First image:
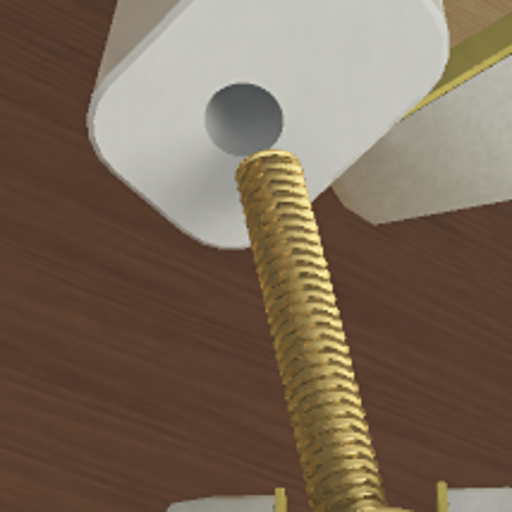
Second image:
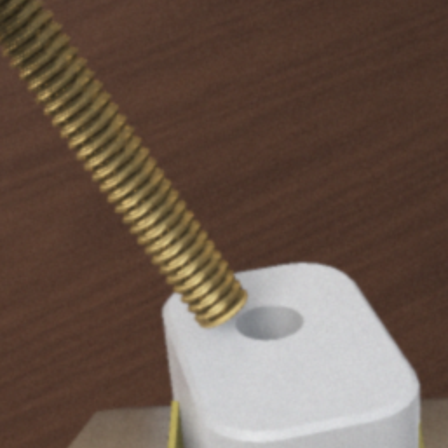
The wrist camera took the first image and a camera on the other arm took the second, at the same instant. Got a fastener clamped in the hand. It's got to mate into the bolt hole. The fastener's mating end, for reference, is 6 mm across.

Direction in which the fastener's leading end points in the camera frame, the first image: [-0.23, -0.84, 0.49]
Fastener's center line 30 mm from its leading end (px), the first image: (340, 468)
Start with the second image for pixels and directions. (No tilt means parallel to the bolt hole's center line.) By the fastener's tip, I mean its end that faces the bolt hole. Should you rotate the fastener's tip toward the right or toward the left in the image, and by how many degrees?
Toward the left, 28.0°
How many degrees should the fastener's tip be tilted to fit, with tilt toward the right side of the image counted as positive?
-28.0°
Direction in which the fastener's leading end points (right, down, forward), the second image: [0.51, 0.75, 0.43]
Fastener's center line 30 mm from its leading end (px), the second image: (40, 51)
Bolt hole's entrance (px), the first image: (243, 120)
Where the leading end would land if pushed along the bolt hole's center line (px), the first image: (268, 162)
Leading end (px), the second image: (224, 310)
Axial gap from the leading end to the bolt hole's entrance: 1 mm
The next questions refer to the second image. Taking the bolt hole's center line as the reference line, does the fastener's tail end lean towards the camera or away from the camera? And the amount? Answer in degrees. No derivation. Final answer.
Away, 5.5 degrees
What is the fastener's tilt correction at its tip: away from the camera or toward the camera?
The tip needs 5.5° away from the camera.
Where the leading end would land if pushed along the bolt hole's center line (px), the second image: (225, 323)
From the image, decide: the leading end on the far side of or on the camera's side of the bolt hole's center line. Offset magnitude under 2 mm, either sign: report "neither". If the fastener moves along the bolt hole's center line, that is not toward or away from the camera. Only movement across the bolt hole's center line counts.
neither
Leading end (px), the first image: (267, 169)
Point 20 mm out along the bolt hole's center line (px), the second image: (255, 132)
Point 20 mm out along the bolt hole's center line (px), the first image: (235, 227)
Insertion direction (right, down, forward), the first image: [-0.05, -0.55, 0.84]
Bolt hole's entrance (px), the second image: (269, 322)
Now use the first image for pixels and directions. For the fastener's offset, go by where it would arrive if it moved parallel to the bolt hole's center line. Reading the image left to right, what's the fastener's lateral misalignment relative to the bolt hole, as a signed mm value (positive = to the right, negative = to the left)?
+2 mm
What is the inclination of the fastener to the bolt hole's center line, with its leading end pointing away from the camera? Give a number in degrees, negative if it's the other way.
-25.4
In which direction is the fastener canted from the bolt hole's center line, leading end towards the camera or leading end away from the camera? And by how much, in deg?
Towards, 25.4 degrees
